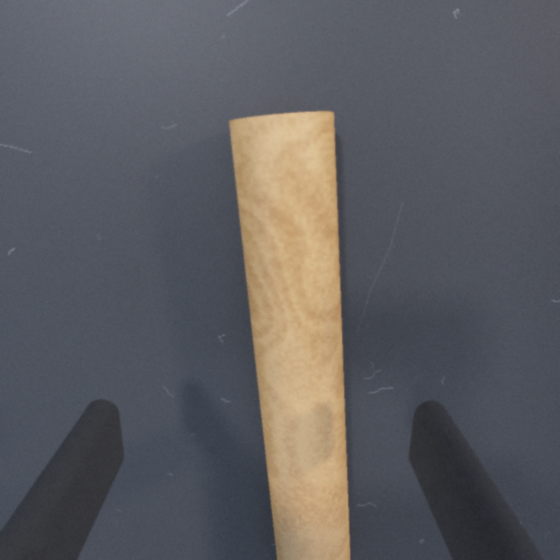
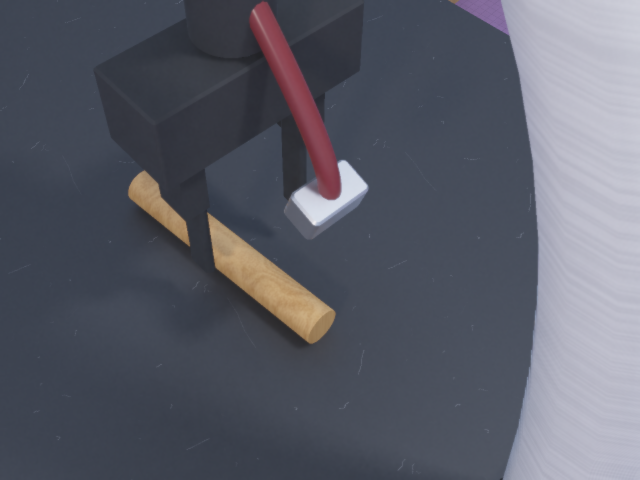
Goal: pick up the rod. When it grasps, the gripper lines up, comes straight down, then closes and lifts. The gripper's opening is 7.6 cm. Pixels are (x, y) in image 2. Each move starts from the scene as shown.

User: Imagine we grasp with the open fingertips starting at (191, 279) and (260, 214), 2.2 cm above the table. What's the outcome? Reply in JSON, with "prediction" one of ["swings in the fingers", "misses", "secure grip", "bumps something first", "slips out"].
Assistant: {"prediction": "slips out"}

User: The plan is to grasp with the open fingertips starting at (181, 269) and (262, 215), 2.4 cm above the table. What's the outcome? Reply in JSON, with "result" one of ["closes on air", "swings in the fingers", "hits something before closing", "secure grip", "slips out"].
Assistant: {"result": "slips out"}

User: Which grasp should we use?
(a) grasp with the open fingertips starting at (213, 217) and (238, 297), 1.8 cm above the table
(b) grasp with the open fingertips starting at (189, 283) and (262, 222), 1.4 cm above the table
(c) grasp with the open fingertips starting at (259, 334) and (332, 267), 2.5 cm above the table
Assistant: (b)

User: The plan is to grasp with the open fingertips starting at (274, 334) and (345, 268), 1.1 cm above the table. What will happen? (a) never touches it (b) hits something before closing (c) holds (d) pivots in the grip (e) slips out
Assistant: c

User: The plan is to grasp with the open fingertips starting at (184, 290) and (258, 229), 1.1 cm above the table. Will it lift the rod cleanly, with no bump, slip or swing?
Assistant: Yes

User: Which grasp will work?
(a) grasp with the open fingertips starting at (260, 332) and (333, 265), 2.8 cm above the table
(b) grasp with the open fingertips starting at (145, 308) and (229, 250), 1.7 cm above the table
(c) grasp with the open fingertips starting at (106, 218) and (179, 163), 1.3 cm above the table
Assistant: (c)
